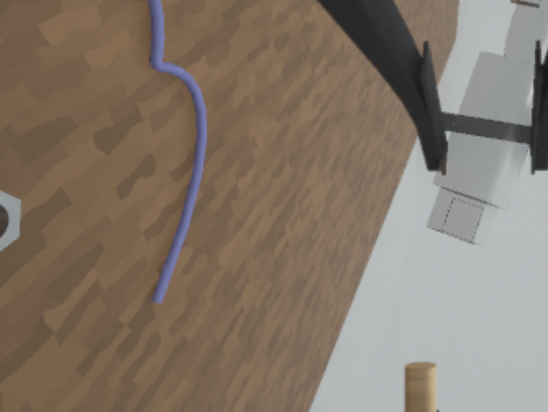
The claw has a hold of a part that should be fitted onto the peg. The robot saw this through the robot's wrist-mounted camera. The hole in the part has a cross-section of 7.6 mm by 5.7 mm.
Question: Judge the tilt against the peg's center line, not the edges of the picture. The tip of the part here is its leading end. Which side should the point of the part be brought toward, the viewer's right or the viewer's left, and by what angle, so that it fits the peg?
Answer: The viewer's right, 20°

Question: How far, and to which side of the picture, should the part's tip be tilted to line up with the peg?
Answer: 20° to the right

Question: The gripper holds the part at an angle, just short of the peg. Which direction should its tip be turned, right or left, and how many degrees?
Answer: Right, 20 degrees

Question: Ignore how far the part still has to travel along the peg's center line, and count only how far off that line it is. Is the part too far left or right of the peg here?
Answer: right
